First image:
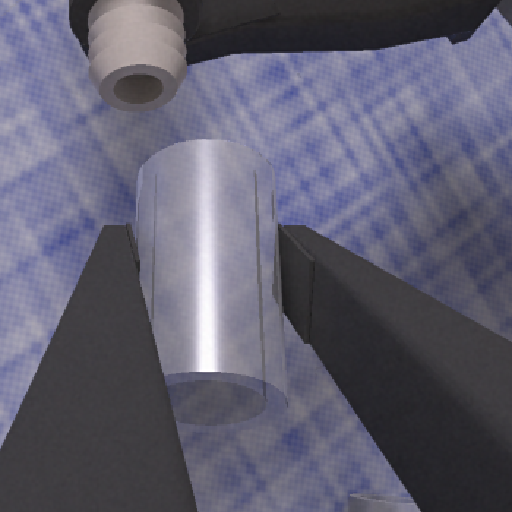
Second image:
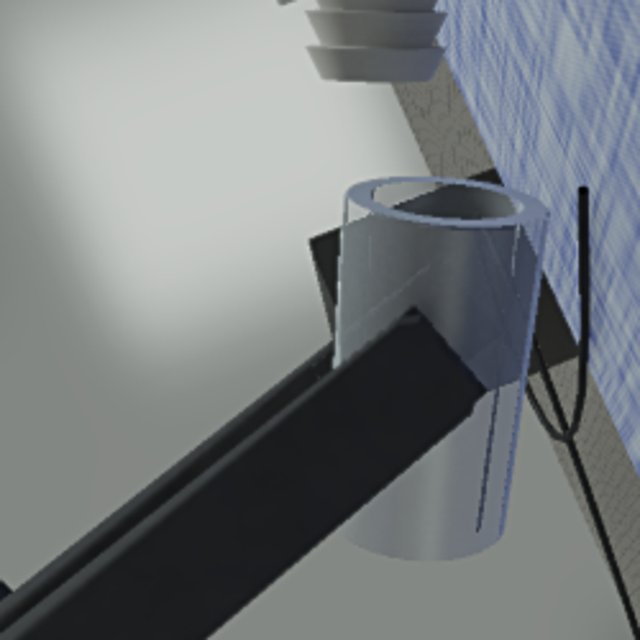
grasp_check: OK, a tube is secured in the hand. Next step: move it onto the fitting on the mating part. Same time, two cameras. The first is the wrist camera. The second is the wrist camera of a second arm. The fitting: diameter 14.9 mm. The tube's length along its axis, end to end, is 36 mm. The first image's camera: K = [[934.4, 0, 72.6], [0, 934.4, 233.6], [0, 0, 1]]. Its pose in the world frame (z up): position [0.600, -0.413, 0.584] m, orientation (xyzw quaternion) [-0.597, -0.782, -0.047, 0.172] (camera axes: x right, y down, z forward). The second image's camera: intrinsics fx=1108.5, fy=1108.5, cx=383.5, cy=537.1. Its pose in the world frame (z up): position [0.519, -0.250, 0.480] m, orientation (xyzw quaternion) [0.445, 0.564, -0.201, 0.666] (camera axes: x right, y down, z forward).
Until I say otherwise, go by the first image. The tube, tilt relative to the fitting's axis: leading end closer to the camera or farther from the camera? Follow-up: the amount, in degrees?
5 deg farther

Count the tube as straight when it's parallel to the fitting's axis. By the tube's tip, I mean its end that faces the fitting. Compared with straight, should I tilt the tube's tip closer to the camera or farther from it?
Closer to the camera.

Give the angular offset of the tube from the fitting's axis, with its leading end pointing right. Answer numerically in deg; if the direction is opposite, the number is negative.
+3

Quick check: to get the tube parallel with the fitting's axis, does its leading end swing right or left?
left

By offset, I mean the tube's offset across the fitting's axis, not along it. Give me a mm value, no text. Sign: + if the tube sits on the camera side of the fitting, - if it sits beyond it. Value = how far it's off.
-10

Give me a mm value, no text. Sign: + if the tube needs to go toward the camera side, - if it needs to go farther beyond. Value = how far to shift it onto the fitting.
10

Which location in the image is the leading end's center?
(205, 180)

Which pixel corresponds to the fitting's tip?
(138, 89)

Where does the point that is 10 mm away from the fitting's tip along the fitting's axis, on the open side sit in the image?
(140, 145)

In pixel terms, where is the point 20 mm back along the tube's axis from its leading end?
(206, 296)

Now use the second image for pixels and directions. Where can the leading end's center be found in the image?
(446, 199)

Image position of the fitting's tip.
(376, 79)

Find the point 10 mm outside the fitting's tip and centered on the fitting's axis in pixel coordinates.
(375, 178)

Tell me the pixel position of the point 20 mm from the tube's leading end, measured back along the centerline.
(428, 385)

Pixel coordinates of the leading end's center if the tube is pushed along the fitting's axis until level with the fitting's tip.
(450, 87)

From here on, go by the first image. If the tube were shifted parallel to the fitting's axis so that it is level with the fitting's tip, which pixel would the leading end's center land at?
(201, 123)
